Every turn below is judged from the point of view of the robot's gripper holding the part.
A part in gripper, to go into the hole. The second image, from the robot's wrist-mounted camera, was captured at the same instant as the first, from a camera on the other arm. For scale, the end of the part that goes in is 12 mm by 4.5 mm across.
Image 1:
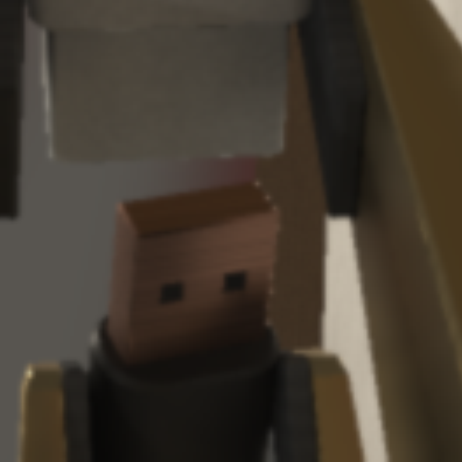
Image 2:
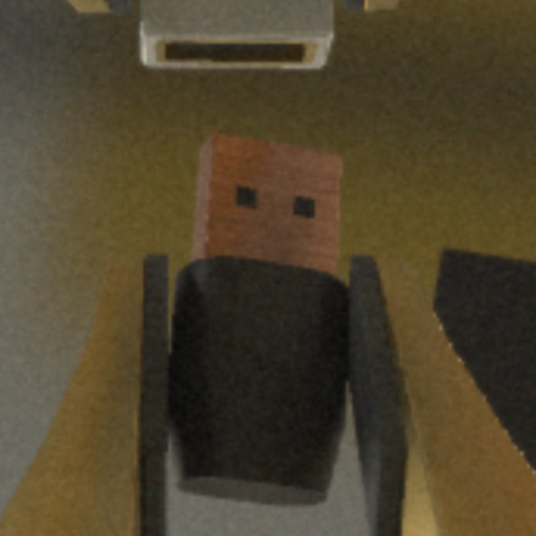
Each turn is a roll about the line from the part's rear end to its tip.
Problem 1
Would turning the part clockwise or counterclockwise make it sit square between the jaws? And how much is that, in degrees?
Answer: Counterclockwise, 15.6°
